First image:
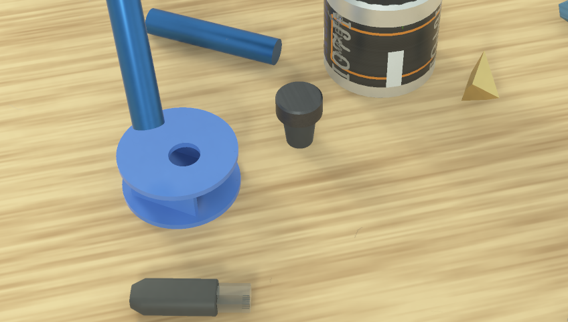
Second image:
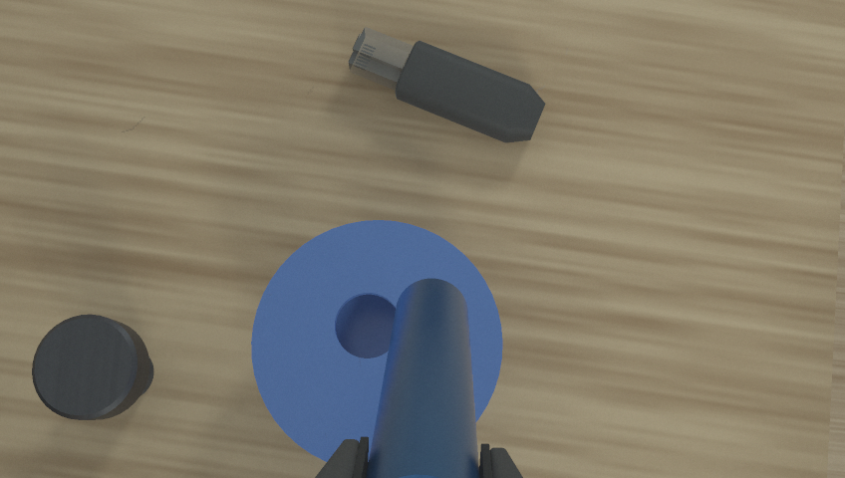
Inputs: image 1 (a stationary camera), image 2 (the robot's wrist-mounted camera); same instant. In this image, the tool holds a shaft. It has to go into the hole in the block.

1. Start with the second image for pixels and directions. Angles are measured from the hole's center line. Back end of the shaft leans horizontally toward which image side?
Left
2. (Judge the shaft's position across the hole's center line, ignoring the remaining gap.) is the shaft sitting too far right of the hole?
yes
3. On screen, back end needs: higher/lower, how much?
Higher, 26°
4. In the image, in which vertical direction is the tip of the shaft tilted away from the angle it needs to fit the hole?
Up
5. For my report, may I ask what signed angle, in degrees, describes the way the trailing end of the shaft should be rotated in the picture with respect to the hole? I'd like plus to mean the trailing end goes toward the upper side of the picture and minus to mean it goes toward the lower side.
+26°
